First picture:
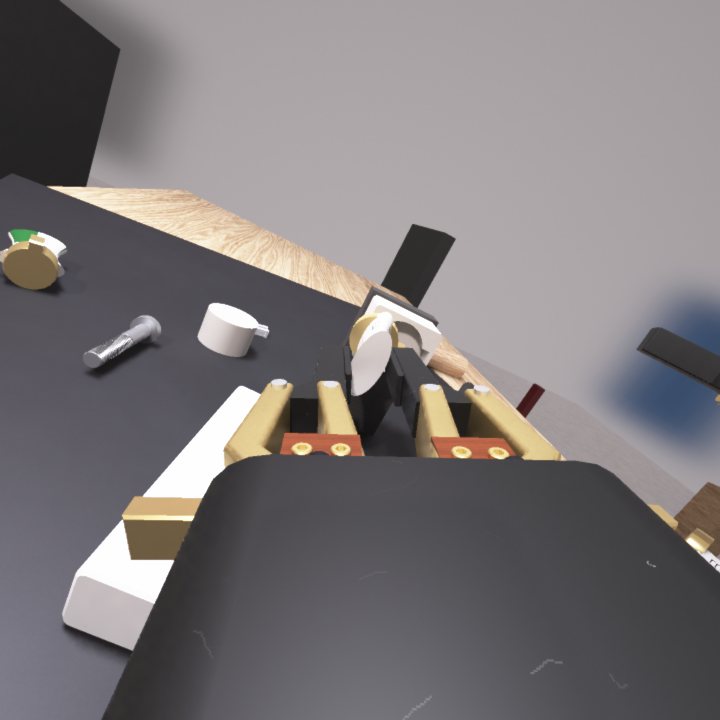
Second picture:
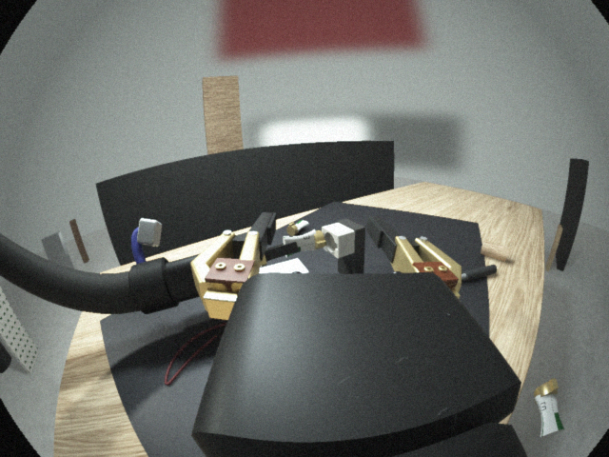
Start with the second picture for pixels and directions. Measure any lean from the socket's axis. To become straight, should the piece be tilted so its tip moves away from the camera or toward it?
It should be tilted so its tip moves away from the camera.

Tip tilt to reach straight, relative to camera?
6° away from the camera.

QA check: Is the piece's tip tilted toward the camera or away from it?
The tip is tilted 6° toward the camera.

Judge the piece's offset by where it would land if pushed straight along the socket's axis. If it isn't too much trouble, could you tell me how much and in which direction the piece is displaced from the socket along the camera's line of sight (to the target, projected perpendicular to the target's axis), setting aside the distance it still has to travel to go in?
11.7 mm away from the camera

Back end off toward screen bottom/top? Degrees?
Toward screen top, 3°

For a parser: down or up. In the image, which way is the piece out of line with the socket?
up

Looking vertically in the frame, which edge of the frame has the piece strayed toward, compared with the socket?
The top edge

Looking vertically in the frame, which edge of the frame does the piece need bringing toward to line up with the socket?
The bottom edge
